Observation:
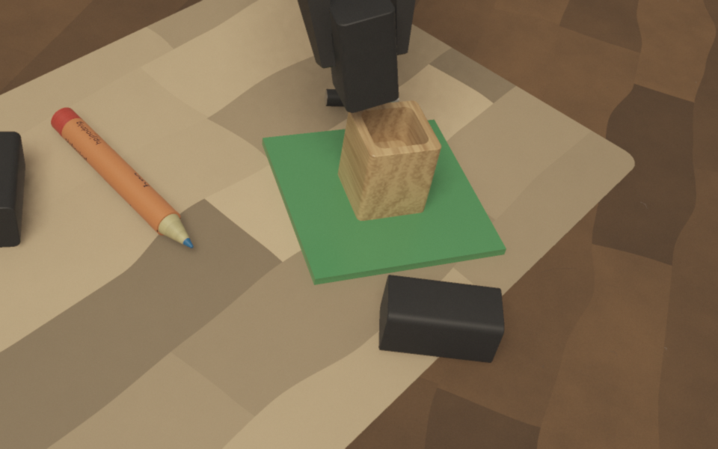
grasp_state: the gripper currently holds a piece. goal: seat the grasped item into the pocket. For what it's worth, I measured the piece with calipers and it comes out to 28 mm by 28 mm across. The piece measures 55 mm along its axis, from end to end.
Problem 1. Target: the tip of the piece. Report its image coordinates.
(365, 89)
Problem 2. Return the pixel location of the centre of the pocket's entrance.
(394, 127)
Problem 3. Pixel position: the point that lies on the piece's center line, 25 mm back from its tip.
(362, 51)
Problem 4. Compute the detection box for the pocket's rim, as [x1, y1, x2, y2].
[358, 106, 431, 149]
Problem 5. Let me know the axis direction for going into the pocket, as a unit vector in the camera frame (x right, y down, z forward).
[-0.14, 0.69, 0.71]
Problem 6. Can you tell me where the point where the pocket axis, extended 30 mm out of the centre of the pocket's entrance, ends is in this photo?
(404, 81)
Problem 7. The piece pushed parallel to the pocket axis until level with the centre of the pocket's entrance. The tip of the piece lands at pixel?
(360, 117)
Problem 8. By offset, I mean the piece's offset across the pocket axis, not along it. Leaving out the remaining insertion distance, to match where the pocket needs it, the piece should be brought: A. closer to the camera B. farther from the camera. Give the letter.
A
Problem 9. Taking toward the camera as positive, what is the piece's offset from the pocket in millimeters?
-2.2 mm
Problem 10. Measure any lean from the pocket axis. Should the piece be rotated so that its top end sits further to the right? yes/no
yes
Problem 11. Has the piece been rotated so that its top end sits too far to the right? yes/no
no
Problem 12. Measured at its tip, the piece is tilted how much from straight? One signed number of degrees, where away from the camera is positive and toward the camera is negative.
+6°
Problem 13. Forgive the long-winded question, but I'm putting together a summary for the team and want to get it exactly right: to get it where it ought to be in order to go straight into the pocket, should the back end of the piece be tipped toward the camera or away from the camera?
Away
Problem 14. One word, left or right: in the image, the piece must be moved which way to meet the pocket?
right
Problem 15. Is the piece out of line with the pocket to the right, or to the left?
left
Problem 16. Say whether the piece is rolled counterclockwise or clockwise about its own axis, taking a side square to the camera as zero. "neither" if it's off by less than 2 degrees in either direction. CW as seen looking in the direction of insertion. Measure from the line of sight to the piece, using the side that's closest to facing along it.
counterclockwise
